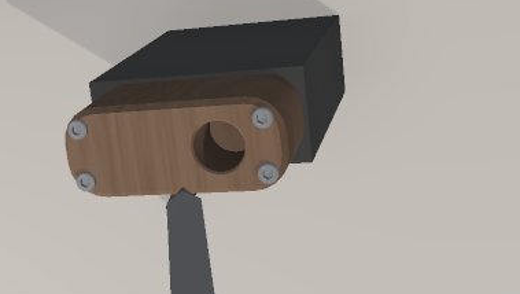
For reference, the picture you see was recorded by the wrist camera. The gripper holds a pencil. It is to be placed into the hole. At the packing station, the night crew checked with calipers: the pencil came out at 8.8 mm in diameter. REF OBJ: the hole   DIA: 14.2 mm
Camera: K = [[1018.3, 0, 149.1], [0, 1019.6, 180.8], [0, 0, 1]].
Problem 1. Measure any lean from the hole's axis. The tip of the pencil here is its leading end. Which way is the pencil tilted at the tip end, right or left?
Left
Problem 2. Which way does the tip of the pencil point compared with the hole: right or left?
Left
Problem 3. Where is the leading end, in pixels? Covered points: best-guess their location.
(183, 189)
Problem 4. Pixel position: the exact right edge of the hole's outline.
(244, 149)
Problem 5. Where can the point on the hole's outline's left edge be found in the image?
(192, 144)
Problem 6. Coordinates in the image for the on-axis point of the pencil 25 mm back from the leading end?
(186, 228)
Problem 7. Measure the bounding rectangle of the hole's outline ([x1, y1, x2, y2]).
[192, 121, 244, 172]
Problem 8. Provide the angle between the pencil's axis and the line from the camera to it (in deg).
19
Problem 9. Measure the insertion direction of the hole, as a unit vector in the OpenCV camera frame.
[0.28, -0.31, 0.91]
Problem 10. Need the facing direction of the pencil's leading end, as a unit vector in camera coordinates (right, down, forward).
[0.00, -0.32, 0.95]
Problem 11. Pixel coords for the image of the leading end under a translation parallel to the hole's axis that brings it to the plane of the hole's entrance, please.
(218, 144)
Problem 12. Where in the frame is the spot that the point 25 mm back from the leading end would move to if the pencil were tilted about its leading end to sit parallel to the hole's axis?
(153, 226)
